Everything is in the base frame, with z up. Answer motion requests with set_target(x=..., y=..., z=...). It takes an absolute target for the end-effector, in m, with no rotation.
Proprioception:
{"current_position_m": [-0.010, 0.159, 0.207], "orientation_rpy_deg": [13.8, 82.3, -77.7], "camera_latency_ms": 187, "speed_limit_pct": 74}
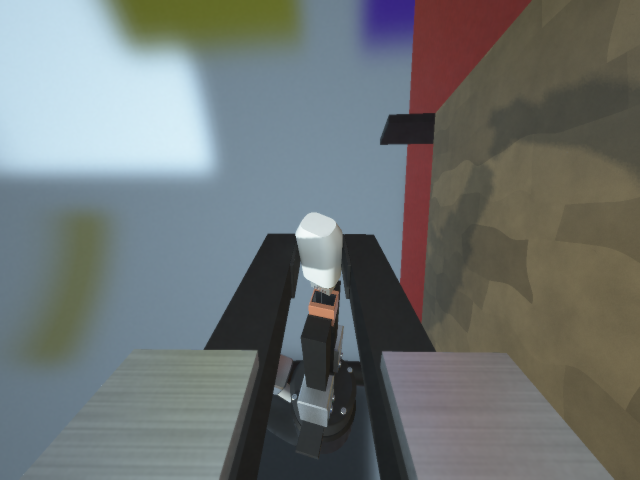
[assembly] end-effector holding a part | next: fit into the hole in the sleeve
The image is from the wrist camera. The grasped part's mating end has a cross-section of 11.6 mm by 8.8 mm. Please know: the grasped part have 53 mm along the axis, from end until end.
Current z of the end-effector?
0.207
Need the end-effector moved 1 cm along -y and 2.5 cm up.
set_target(x=-0.010, y=0.149, z=0.232)
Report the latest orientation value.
[13.8, 82.3, -77.7]
